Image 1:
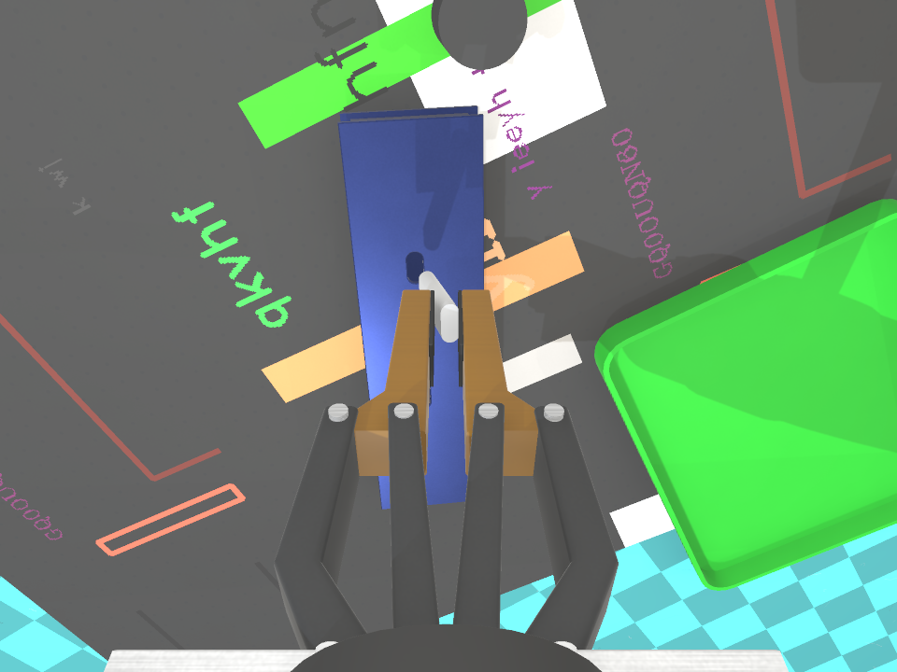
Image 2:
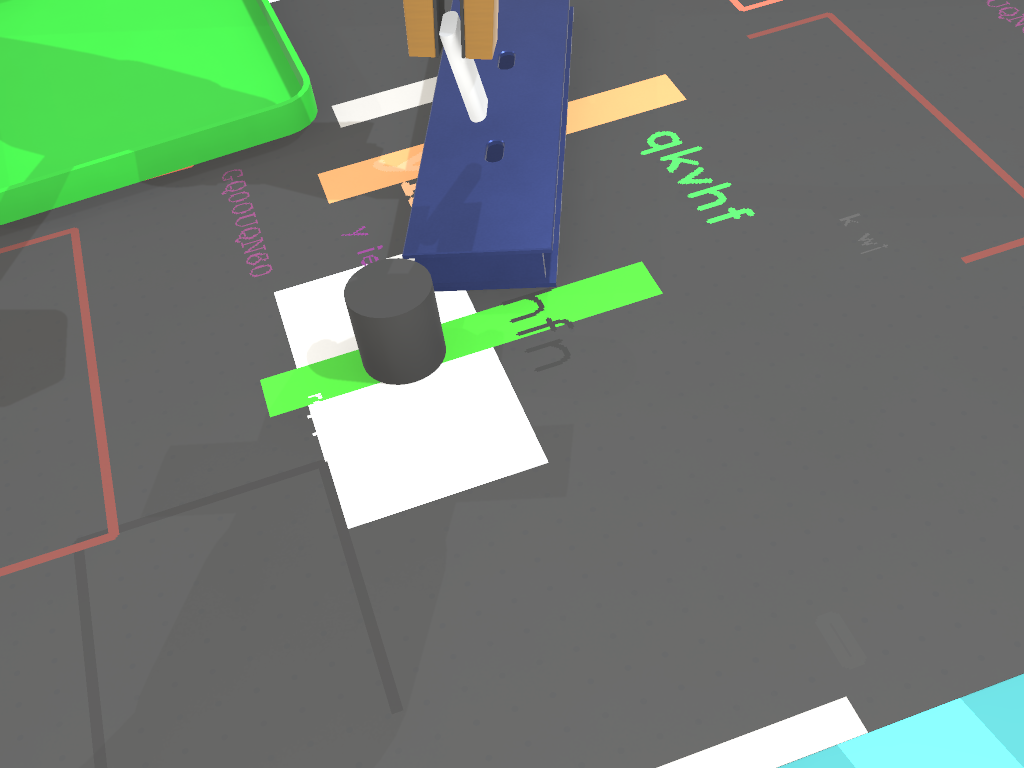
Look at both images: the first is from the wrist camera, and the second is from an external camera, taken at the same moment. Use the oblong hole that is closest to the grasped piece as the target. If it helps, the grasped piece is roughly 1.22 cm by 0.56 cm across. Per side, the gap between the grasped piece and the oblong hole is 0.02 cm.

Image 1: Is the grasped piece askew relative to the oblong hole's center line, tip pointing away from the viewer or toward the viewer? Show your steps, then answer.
Tip at (427, 288)
30 mm back along its center line: (445, 316)
If it were straight, that would be at (433, 330)
The difference has a component of 11.4 px toward the viewer
At about 2.84 px/mm, that's 11.4 / 2.84 = 4.0 mm
Its rear end leans asin(4.0 / 30) = 8° that way, so its tip points away from the viewer
Answer: away
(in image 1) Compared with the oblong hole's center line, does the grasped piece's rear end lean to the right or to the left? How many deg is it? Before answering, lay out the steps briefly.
Tip at (427, 288)
30 mm back along its center line: (445, 316)
If it were straight, that would be at (433, 330)
The difference has a component of 13.6 px to the right
At about 3.27 px/mm, that's 13.6 / 3.27 = 4.2 mm
Its rear end leans asin(4.2 / 30) = 8° that way, so its tip points to the left
Answer: 8 deg right
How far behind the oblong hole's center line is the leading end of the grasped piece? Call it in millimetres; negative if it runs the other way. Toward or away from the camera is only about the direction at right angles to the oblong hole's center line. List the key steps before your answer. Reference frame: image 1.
Image 1: tip at (427, 288), oblong hole at (415, 268)
Image 2: tip at (479, 109), oblong hole at (494, 150)
Let g be the gap along the axis, d the offset away from image 1's camera, and s the offset to the right in image 1
s ≈ 3.2 mm
In image 1 it looks 7.4 mm out along the axis: 0.41 g + 0.91 d - 0.01 s = 7.4
In image 2 it looks 14.1 mm out along the axis: 0.82 g + 0.57 d + 0.05 s = 14.1
Solving: g = 16.5 mm, d = 0.7 mm
Answer: 0.7
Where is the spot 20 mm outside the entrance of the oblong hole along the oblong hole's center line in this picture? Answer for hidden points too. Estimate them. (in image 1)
(418, 292)
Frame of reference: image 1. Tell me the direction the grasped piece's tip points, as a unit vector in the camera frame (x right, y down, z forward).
[-0.21, -0.35, 0.91]
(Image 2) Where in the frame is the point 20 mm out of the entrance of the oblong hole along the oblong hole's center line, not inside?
(487, 101)
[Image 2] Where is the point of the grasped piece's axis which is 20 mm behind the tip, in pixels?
(462, 63)
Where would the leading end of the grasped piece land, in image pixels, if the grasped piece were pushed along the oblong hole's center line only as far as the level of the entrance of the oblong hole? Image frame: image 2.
(485, 150)
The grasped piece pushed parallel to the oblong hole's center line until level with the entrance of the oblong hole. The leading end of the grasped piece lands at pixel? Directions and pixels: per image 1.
(424, 268)
